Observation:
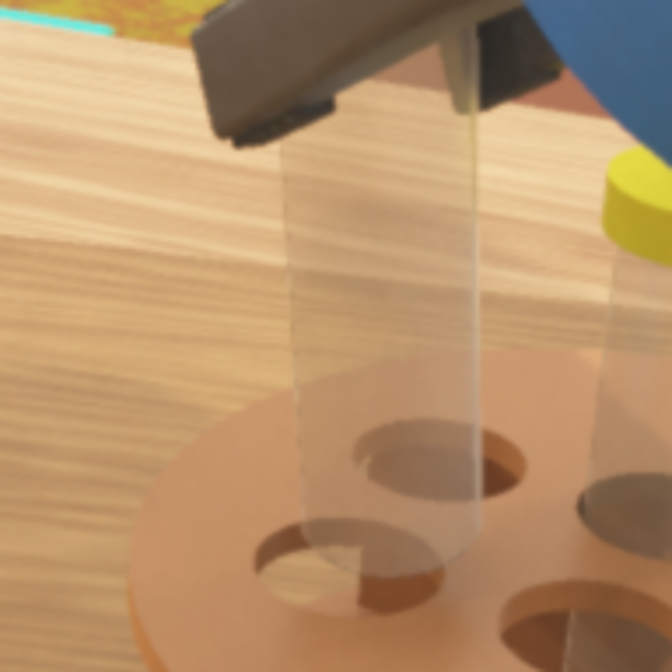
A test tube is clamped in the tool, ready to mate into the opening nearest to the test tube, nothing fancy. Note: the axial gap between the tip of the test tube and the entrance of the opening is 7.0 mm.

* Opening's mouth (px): (349, 565)
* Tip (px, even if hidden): (391, 525)
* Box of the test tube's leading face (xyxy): [311, 477, 472, 576]
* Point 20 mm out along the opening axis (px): (358, 446)
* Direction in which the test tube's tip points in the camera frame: [0.03, 0.85, 0.53]
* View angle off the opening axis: 59°
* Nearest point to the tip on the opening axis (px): (352, 524)
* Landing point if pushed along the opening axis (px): (388, 566)

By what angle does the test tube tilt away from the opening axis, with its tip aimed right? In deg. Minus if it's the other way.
+6

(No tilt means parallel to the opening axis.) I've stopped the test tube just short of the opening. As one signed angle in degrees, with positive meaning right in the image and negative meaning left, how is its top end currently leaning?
-6°

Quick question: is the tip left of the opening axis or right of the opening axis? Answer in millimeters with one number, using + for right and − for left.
+5.7

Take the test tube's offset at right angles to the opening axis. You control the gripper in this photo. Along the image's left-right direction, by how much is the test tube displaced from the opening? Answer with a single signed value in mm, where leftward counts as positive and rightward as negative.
-5.7 mm

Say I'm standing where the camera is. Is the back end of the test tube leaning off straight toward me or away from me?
Toward
